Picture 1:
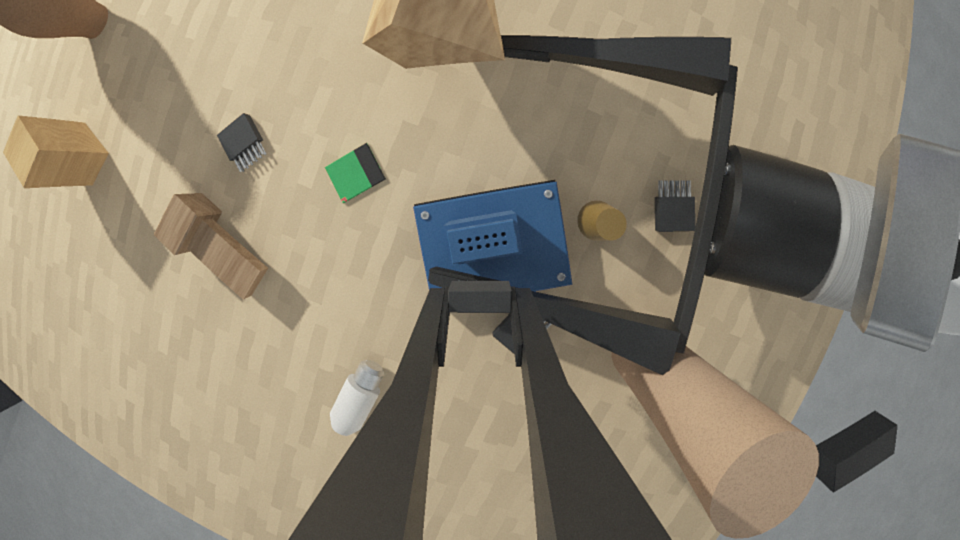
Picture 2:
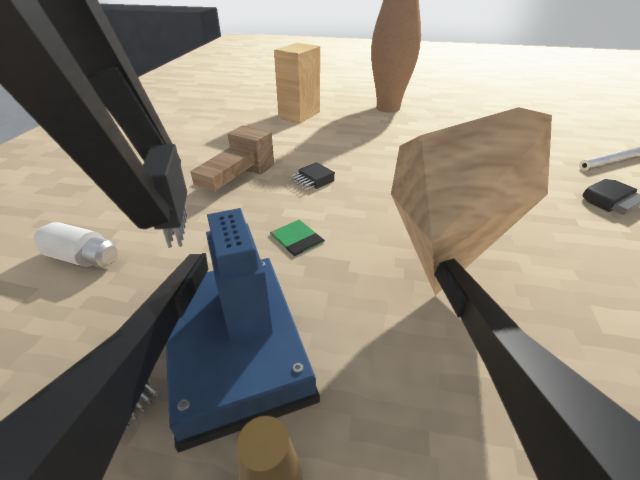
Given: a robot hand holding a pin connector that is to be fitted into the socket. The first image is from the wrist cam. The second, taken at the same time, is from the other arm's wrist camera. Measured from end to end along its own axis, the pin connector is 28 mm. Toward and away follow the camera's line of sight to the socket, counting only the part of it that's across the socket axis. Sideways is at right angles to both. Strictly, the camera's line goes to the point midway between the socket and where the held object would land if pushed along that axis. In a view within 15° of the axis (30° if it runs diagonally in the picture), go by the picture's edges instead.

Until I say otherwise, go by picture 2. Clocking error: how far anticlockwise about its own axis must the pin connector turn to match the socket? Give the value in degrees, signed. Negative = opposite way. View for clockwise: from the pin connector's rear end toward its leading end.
10

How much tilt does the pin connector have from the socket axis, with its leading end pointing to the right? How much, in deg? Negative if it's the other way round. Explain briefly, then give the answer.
Leading end at [178, 230]
20 mm back along its center line: [164, 182]
If it were straight, that would be at [163, 182]
The difference has a component of 0.8 px to the right
At about 3.26 px/mm, that's 0.8 / 3.26 = 0.2 mm
Its rear end leans asin(0.2 / 20) = 1° that way, so its leading end points to the left
Answer: -1
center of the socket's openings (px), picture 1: [482, 242]
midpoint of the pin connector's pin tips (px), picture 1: [480, 286]
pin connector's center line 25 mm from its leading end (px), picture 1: [479, 299]
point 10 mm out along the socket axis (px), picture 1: [482, 245]
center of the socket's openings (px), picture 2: [229, 230]
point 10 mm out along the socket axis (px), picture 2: [225, 207]
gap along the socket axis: 1.5 mm
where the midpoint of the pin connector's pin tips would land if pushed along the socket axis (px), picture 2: [179, 234]
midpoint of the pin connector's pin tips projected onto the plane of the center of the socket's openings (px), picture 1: [480, 285]

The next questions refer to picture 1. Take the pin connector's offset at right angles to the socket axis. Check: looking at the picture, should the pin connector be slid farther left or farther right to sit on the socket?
Farther right

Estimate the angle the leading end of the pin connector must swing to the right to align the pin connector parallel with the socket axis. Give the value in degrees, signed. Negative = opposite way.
0
